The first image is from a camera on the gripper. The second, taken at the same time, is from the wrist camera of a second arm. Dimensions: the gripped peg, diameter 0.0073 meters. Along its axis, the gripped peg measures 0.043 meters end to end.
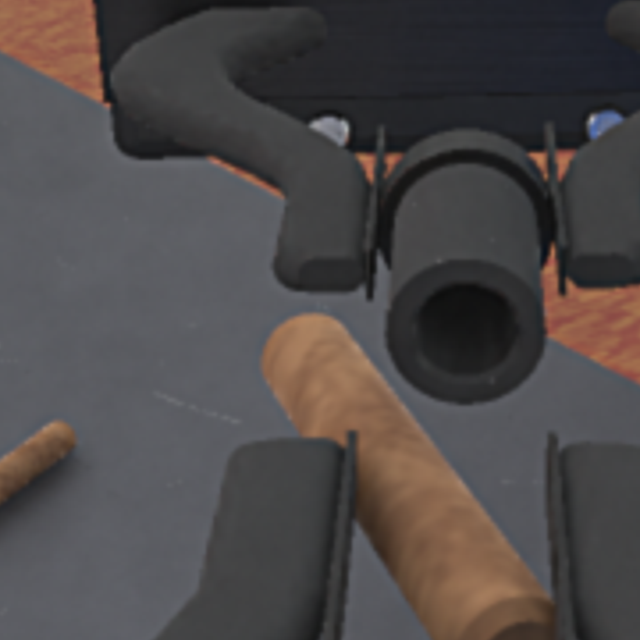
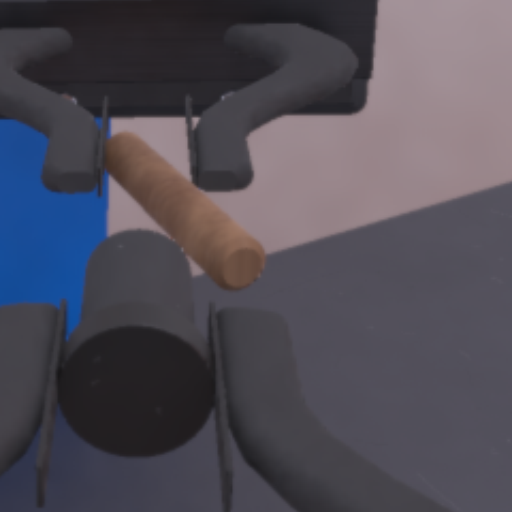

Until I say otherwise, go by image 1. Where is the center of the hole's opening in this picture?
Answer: x=465, y=333
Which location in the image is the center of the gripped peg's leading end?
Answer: x=303, y=351
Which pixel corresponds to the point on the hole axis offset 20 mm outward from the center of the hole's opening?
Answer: x=465, y=458
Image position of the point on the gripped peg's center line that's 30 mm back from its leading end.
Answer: x=440, y=547
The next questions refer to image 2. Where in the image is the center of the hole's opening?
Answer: x=138, y=277
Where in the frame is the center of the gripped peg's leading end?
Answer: x=242, y=267
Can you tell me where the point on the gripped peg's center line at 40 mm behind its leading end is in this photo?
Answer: x=127, y=158
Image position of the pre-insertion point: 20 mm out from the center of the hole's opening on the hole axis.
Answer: x=139, y=210
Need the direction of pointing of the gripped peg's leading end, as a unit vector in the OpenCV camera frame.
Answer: [0.31, 0.39, -0.86]
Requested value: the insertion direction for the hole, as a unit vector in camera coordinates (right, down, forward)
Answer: [-0.05, 0.42, -0.90]
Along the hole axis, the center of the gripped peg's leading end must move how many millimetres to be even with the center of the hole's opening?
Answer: 3 mm
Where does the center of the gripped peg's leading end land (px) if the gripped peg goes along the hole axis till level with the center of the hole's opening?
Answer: x=244, y=279
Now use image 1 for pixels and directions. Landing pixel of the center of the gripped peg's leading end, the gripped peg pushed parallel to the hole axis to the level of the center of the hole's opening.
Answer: x=306, y=334
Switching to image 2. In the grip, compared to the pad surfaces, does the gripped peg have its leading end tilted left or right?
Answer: right
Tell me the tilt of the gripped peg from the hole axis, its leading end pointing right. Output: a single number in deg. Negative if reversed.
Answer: 21
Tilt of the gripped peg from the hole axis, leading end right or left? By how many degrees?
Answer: right, 21 degrees
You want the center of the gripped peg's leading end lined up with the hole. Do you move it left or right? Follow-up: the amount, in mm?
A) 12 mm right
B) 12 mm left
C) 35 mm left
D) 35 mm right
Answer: B
